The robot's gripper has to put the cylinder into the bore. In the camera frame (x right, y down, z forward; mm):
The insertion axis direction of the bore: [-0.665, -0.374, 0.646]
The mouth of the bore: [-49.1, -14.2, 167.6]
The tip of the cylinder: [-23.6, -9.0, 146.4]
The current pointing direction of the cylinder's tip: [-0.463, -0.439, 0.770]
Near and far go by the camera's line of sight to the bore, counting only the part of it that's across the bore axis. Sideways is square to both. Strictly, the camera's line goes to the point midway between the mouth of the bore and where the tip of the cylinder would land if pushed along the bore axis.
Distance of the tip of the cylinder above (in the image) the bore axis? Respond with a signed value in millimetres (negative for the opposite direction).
+8
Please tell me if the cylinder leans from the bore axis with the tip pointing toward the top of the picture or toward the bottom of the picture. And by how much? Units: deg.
Up, 9.8°
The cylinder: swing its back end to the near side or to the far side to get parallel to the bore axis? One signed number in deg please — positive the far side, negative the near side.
+10.2
